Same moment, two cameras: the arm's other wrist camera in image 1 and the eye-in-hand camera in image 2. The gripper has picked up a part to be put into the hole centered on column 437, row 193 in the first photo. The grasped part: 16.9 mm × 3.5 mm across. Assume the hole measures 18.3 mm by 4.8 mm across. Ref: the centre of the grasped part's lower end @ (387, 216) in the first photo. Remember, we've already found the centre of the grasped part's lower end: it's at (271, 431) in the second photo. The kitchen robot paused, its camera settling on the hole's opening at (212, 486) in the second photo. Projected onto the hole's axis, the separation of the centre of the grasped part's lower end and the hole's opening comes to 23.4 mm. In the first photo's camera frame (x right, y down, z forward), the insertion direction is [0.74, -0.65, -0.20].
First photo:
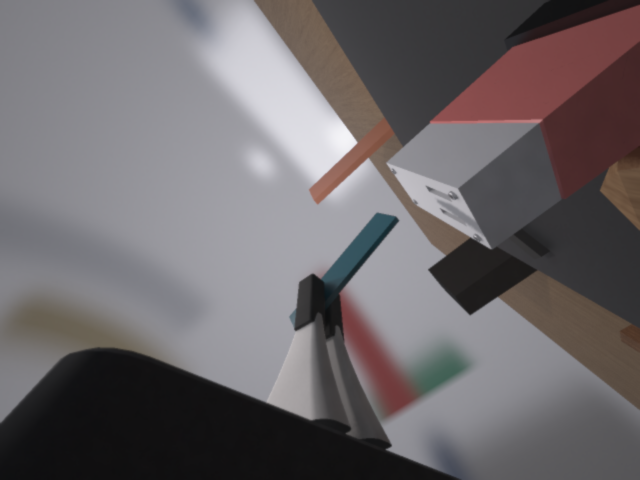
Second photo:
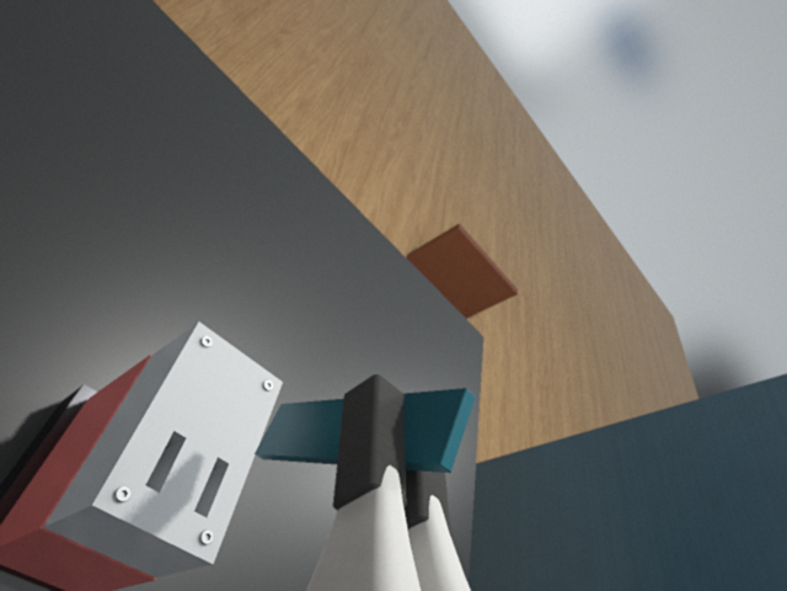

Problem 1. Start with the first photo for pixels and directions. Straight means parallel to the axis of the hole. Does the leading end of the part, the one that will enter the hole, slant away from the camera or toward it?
away
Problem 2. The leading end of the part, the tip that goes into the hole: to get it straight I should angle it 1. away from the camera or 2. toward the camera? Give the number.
2
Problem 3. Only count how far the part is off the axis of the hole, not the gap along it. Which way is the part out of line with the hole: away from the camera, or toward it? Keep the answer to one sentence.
It is out of line away from the camera.
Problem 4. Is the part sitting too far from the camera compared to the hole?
Yes
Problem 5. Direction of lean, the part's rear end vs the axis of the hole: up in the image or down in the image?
Down
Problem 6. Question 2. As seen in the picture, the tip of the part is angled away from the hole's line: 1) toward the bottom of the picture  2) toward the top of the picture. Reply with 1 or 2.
2
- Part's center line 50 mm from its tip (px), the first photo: (328, 286)
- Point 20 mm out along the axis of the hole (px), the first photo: (404, 220)
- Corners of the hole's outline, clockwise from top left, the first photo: (424, 185), (448, 194), (452, 202), (429, 191)
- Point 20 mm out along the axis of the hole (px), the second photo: (250, 471)
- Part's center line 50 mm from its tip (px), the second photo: (373, 430)
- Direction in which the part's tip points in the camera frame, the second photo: [-0.65, 0.19, 0.74]
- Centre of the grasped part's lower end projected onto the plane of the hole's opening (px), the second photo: (228, 450)
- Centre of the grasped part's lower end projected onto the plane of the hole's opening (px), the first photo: (422, 186)
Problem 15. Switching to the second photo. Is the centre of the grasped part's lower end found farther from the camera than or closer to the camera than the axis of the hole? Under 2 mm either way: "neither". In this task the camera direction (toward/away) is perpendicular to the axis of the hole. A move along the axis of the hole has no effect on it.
Farther
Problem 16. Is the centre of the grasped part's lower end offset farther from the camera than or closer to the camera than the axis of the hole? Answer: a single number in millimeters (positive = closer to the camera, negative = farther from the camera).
-10
